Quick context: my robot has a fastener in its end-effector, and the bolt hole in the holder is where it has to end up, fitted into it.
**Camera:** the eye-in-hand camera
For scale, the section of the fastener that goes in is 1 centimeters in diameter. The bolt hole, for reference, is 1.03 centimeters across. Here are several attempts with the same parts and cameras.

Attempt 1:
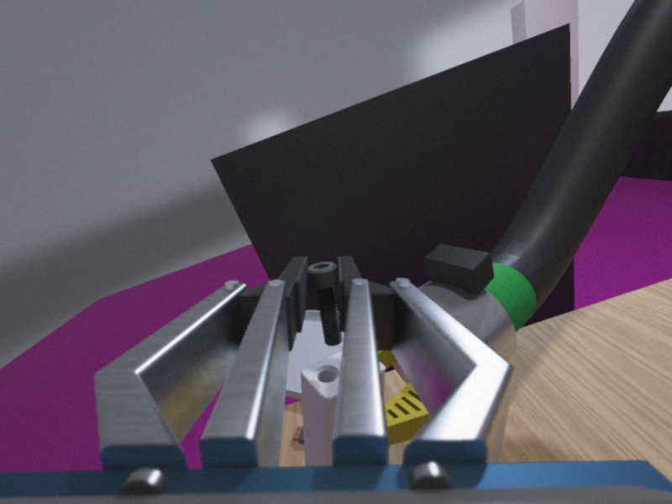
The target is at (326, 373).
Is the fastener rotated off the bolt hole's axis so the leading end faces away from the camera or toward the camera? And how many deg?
0°
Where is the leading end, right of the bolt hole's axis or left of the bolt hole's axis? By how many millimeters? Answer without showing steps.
right, 4.1 mm
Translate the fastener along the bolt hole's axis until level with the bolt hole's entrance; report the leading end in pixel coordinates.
(334, 368)

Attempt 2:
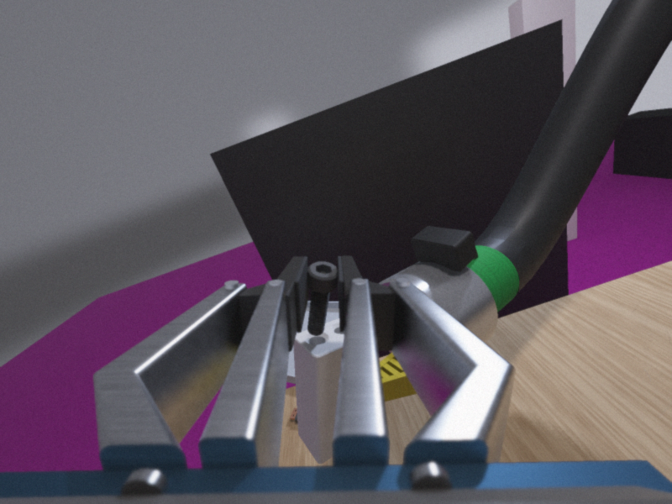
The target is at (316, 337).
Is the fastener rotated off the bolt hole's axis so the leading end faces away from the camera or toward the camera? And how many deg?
away, 18°
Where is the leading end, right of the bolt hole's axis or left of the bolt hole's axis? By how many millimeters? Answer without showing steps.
left, 0.5 mm
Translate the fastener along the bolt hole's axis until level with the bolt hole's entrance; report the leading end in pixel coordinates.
(316, 339)

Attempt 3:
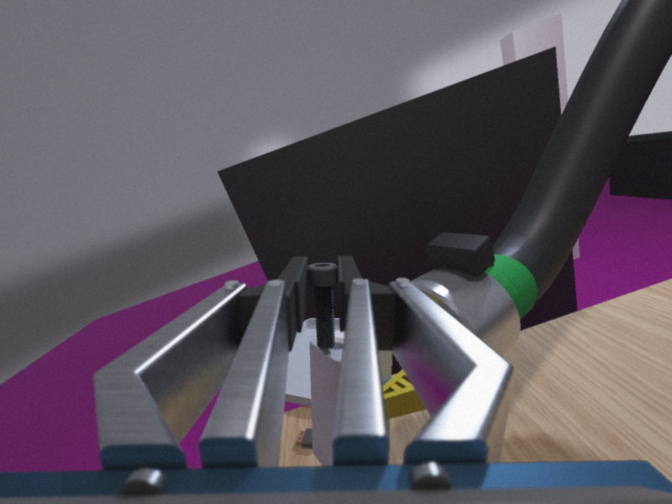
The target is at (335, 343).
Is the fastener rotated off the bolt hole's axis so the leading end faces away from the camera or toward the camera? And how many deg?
toward, 1°
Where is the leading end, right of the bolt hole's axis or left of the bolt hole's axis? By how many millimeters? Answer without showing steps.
left, 4.9 mm
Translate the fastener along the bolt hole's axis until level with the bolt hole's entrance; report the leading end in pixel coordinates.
(326, 350)

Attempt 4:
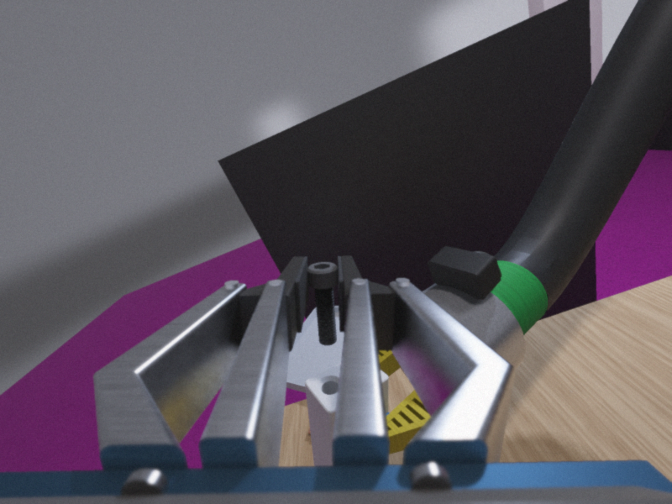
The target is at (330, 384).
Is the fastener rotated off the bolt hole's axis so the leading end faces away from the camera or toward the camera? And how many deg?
0°
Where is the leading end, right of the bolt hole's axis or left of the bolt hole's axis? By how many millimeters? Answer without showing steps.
right, 0.8 mm
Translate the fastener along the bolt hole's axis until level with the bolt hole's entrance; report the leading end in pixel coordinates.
(331, 379)

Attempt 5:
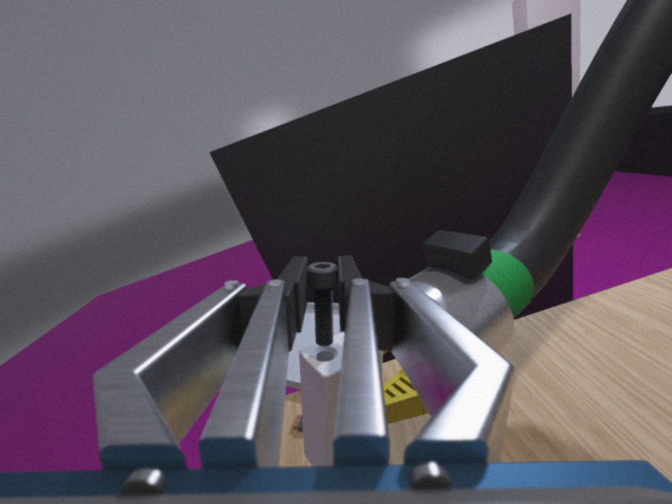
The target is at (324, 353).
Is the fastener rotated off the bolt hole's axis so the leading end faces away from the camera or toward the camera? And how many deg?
0°
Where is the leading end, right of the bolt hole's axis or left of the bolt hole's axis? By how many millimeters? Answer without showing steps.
0.0 mm
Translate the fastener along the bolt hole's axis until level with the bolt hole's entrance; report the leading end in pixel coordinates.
(324, 353)
